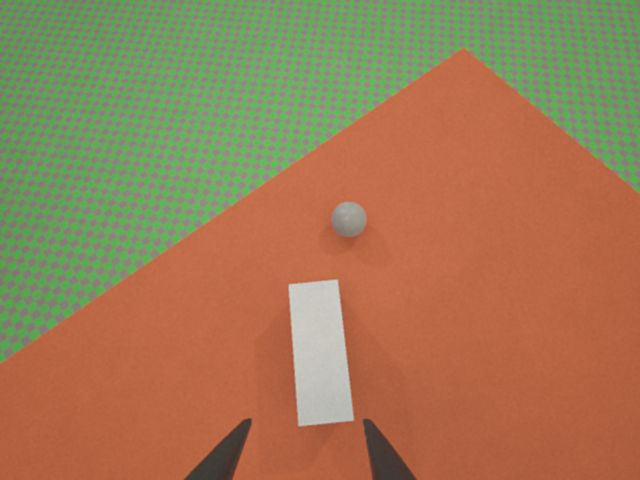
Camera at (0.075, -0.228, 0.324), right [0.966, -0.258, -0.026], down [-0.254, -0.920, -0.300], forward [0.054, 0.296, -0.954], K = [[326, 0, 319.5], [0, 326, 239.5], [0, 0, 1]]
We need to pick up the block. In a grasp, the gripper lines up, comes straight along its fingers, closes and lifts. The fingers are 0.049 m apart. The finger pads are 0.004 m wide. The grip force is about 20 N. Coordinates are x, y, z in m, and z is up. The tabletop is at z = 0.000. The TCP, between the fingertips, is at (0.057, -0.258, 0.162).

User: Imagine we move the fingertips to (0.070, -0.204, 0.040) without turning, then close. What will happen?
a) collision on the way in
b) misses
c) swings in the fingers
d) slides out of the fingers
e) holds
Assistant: e

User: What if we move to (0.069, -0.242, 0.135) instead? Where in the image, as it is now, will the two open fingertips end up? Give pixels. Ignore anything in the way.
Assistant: (279, 372) and (370, 371)

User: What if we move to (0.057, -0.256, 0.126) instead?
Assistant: (266, 403) and (355, 403)

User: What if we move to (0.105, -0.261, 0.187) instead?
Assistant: (362, 407) and (493, 407)

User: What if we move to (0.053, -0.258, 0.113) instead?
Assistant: (264, 403) and (348, 403)

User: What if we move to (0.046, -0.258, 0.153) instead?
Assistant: (234, 422) and (338, 422)

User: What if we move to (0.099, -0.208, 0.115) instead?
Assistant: (318, 299) and (396, 299)

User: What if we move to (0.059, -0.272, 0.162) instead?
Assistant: (264, 453) and (378, 453)
